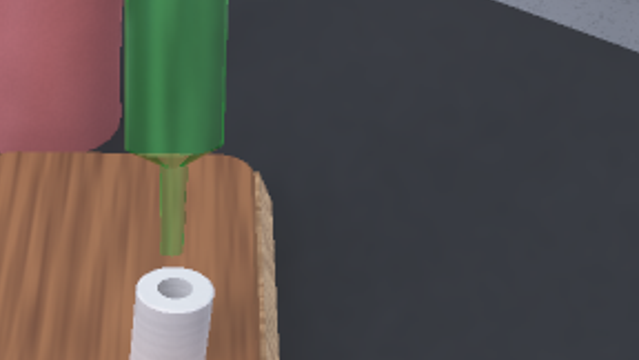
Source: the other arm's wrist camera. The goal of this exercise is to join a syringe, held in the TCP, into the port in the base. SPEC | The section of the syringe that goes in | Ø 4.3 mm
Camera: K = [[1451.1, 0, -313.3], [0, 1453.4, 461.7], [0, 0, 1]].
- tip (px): (172, 252)
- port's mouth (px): (175, 288)
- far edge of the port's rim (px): (176, 277)
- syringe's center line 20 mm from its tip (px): (174, 129)
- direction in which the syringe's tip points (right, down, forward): [0.12, 0.90, 0.41]
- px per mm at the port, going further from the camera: 3.8
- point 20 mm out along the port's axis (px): (186, 183)
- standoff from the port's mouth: 4.5 mm
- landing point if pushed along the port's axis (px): (169, 275)
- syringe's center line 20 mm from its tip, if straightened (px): (183, 146)
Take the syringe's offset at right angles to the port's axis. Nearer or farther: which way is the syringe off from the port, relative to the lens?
Farther
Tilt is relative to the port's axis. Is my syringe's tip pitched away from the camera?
No.
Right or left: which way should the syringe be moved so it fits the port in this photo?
right
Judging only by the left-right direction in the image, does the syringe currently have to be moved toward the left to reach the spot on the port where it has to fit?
No
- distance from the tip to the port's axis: 3.5 mm
